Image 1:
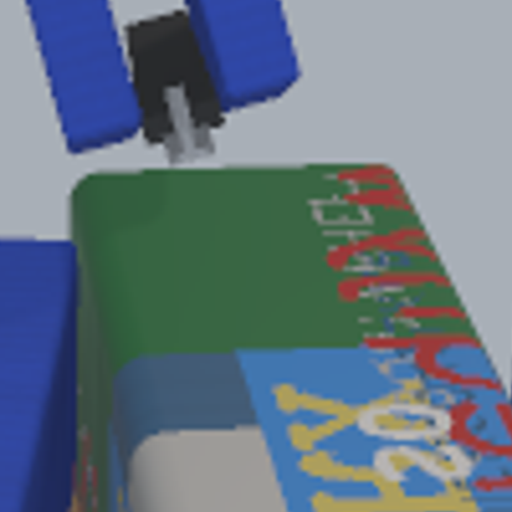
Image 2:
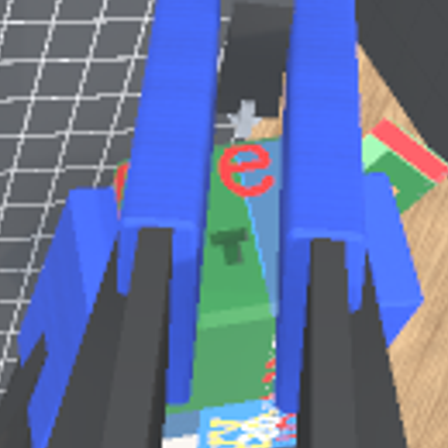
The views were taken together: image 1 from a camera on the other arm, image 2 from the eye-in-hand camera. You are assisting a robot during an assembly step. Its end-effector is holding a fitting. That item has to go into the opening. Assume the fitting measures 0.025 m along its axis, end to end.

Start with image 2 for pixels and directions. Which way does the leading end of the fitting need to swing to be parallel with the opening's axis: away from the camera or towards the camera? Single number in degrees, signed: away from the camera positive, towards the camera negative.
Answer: 0.5

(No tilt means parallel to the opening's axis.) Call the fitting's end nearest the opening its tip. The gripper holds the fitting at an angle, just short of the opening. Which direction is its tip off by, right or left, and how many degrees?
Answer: Left, 1.6 degrees

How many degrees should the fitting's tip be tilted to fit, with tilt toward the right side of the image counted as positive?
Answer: 1.6°

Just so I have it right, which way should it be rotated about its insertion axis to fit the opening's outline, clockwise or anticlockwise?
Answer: Anticlockwise

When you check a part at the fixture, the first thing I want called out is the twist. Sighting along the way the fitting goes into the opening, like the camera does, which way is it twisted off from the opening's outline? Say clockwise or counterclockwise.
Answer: clockwise

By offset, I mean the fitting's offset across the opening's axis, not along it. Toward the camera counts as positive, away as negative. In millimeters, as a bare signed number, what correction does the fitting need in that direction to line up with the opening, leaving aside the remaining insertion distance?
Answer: 1.7

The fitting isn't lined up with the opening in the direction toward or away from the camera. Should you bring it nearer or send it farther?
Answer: Nearer

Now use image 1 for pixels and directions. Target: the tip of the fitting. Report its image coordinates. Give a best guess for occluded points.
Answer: (189, 146)

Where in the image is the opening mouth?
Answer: (234, 274)

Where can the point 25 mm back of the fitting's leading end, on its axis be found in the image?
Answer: (157, 29)

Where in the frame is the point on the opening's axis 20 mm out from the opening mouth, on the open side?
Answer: (194, 156)

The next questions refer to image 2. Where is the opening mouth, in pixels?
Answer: (231, 246)

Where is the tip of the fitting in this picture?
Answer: (243, 128)

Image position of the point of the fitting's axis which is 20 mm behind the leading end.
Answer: (260, 25)

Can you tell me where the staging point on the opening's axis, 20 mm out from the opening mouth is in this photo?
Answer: (240, 165)

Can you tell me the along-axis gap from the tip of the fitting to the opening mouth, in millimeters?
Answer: 25.3 mm

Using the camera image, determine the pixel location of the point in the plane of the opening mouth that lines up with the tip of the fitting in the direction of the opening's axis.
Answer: (232, 234)

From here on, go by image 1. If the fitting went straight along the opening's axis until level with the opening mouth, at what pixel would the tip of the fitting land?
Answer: (239, 294)
